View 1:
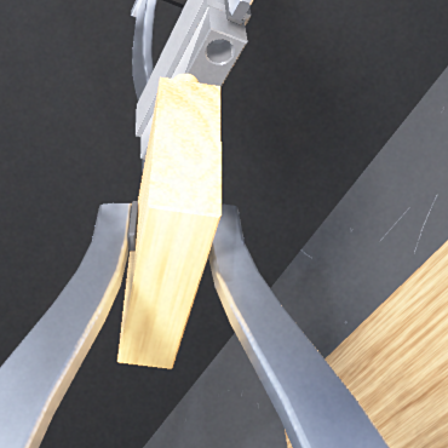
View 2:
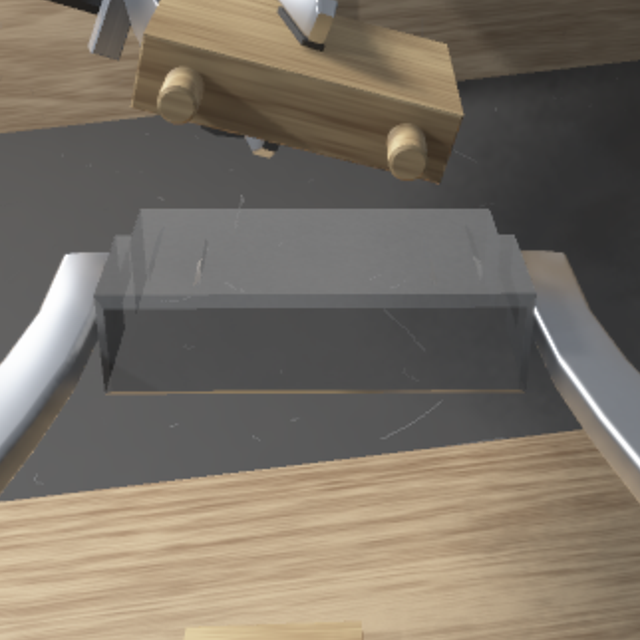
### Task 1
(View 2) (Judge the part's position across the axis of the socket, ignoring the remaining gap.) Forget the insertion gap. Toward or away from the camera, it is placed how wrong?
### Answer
Too much toward the camera

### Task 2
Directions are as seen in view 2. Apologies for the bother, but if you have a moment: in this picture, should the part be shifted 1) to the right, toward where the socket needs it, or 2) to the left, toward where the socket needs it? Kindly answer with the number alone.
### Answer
1

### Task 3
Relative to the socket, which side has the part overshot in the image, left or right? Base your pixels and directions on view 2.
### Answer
Left

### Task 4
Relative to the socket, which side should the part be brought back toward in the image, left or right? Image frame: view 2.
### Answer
Right

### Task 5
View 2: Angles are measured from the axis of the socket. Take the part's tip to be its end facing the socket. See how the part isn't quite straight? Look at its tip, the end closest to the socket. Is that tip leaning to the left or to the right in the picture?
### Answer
Left

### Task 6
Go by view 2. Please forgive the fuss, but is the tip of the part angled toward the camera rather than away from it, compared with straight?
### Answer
No
